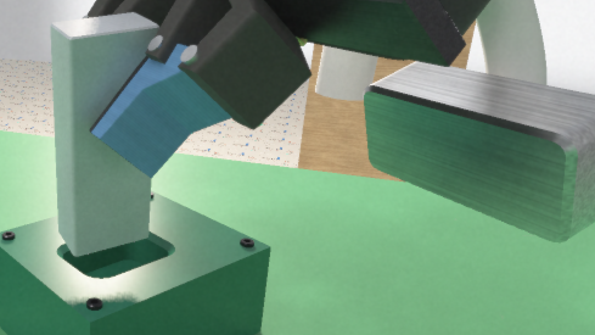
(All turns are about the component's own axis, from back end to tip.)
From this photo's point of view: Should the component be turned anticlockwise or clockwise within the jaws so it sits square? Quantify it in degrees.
0°
